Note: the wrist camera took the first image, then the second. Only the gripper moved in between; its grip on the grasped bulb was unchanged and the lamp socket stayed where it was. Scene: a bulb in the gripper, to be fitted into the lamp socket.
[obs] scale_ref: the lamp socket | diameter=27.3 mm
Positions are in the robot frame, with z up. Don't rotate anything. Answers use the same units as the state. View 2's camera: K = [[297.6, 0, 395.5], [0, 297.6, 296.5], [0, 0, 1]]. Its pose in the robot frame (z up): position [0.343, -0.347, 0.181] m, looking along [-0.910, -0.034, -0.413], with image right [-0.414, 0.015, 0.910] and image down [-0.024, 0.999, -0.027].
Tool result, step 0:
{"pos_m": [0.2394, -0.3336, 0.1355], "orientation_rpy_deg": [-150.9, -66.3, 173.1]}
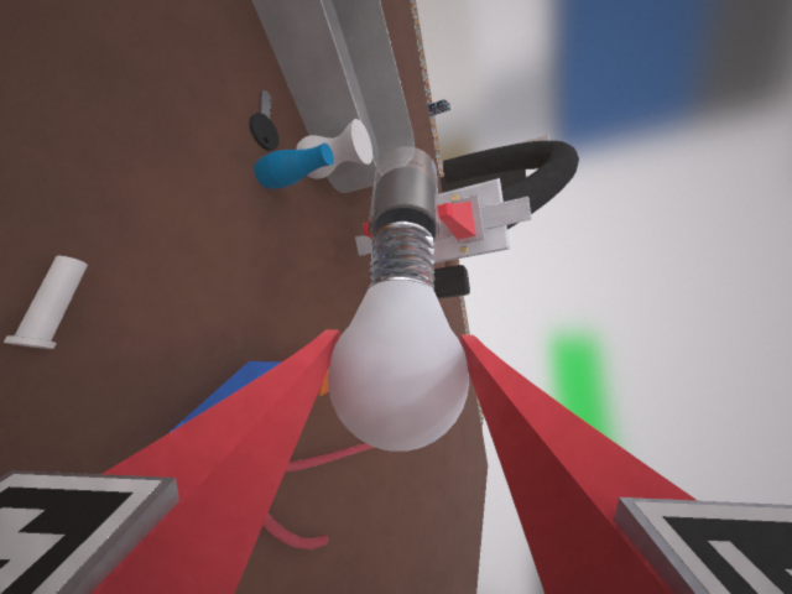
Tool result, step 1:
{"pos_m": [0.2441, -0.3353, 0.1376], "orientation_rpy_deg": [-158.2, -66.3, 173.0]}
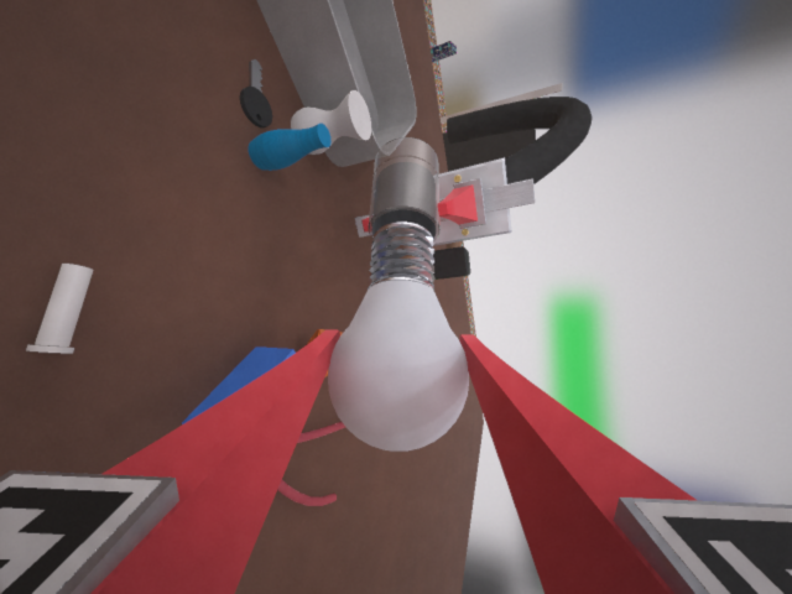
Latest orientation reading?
[-158.2, -66.3, 173.0]
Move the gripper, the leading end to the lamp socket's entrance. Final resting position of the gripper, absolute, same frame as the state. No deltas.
[0.2423, -0.3392, 0.1374]
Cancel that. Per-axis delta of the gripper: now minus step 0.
[0.0047, -0.0017, 0.0021]
